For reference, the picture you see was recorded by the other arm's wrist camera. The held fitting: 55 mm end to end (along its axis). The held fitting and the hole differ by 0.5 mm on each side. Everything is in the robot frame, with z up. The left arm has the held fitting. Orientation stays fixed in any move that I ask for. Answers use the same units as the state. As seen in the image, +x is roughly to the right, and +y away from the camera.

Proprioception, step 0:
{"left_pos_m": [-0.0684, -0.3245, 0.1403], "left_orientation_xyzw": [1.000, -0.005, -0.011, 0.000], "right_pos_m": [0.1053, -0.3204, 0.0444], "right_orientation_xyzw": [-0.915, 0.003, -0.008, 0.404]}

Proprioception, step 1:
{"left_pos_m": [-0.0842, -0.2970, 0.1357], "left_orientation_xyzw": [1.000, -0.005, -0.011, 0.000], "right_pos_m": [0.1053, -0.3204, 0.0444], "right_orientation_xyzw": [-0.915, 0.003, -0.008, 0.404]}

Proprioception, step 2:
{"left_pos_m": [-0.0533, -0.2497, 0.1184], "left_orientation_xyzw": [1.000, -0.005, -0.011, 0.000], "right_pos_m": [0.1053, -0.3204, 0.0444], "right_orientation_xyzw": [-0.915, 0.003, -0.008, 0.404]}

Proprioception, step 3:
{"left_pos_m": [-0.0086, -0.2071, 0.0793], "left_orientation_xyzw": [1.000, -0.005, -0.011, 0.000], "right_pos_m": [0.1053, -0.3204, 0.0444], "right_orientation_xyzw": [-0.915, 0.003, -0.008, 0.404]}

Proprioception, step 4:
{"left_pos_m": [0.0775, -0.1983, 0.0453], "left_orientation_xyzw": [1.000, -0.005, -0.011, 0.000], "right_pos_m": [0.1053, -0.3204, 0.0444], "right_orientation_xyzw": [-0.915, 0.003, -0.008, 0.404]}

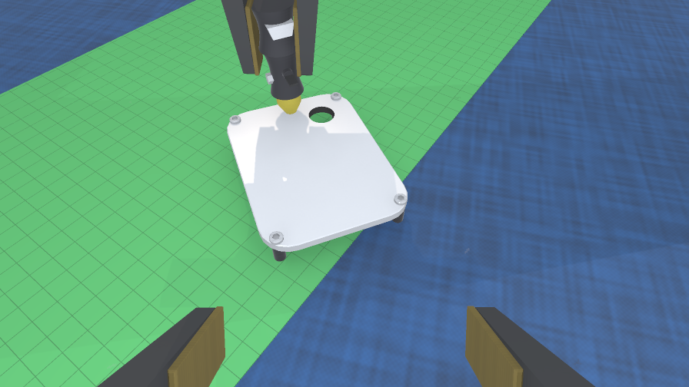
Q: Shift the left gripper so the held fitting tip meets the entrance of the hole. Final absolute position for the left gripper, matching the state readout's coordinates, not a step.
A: [0.0930, -0.2008, 0.0447]
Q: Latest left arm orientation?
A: [1.000, -0.005, -0.011, 0.000]
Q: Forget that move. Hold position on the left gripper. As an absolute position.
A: [0.0775, -0.1983, 0.0453]
